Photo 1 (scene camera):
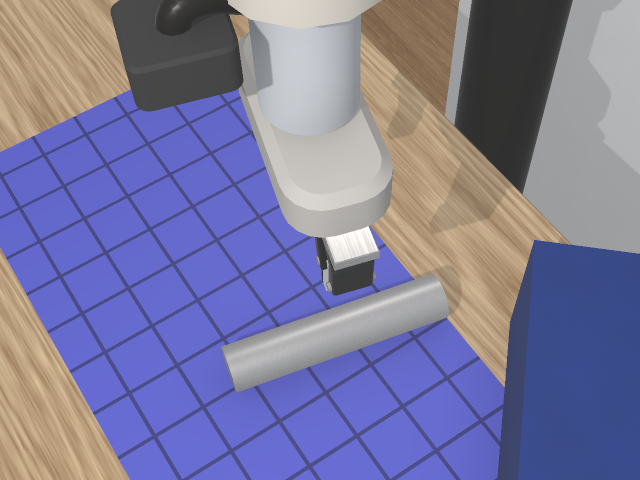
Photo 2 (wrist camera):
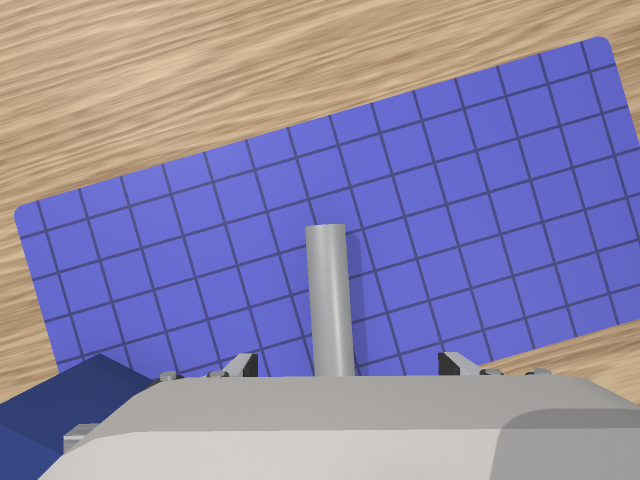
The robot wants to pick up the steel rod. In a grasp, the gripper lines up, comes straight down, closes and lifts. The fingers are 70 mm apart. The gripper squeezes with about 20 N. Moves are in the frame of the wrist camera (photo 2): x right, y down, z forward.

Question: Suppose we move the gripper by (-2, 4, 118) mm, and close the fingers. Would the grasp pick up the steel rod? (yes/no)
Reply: no

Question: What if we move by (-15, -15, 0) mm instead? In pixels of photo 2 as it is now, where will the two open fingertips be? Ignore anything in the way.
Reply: (220, 336) and (399, 335)

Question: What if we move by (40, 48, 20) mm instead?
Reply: (354, 464) and (511, 463)

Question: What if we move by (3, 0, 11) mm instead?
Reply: (269, 364) and (436, 362)

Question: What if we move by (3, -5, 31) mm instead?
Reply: (275, 338) and (422, 336)

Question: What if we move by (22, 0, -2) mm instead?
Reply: (315, 375) and (498, 374)

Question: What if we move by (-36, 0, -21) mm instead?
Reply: (137, 397) and (348, 395)

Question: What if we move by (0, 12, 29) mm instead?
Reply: (268, 376) and (417, 375)

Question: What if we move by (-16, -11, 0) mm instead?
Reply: (216, 345) and (396, 344)
